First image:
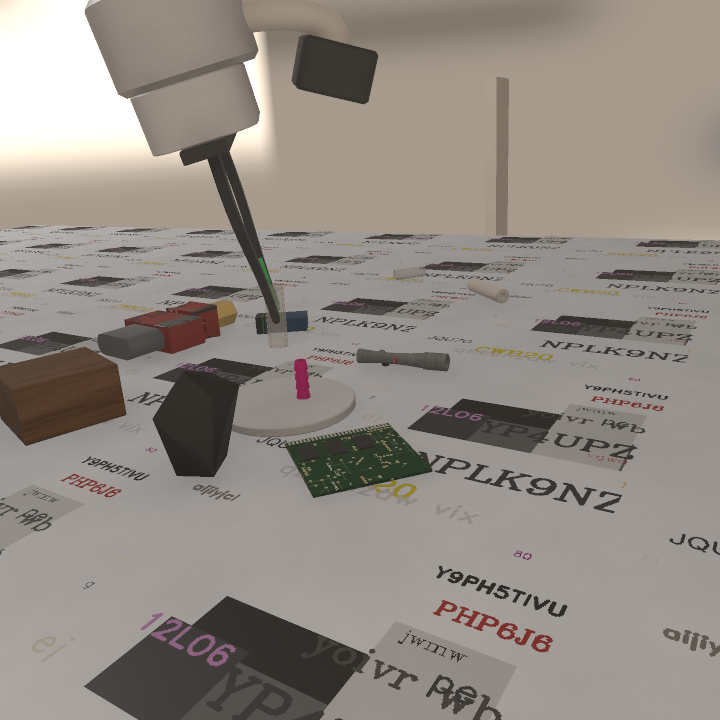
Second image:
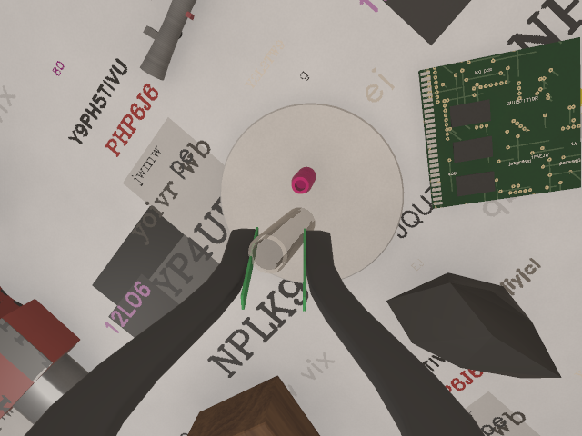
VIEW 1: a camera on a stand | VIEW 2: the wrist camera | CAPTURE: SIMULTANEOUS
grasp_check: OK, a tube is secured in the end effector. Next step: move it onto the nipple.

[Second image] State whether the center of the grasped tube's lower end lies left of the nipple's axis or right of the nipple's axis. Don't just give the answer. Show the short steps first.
Leading end at [300, 222], nipple at [300, 185]
Gap along the axis ≈ 9.8 mm
Pushed straight on, it lands at [303, 215]
Its miss has a component of 3.4 px right
Scale that way ≈ 2.68 px/mm
Offset = 3.4 / 2.68 = 1.3 mm
=> Right
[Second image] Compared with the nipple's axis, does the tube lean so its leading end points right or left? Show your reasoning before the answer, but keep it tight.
Leading end at [300, 222]
30 mm back along its center line: [273, 249]
If it were straight, that would be at [287, 251]
The difference has a component of 14.1 px left
At about 3.6 px/mm, that's 14.1 / 3.6 = 3.9 mm
Its back end leans asin(3.9 / 30) = 7° that way, so its leading end points right
=> Right
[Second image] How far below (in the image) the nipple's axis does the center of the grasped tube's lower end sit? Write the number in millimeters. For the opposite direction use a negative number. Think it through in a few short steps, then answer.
Leading end at [300, 222], nipple at [300, 185]
Gap along the axis ≈ 9.8 mm
Pushed straight on, it lands at [303, 215]
Its miss has a component of 29.8 px down in the image
Scale that way ≈ 2.64 px/mm
Offset = 29.8 / 2.64 = 11.3 mm
=> +11.3
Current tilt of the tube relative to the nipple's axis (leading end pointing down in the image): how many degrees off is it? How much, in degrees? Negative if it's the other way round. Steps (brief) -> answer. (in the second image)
Leading end at [300, 222]
30 mm back along its center line: [273, 249]
If it were straight, that would be at [287, 251]
The difference has a component of 1.3 px up in the image
At about 3.44 px/mm, that's 1.3 / 3.44 = 0.4 mm
Its back end leans asin(0.4 / 30) = 1° that way, so its leading end points down in the image
=> +1
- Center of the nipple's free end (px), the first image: [300, 360]
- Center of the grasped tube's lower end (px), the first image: [278, 346]
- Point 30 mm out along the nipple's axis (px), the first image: [295, 309]
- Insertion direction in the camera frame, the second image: [0.14, -0.26, 0.96]
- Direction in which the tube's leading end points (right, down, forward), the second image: [0.26, -0.24, 0.93]
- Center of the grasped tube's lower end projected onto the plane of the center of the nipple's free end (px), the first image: [280, 363]
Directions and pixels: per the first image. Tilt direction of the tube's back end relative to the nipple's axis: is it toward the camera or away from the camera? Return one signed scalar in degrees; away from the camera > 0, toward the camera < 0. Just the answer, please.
+8
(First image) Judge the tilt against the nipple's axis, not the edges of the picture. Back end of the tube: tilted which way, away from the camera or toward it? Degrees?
Away from the camera, 8°
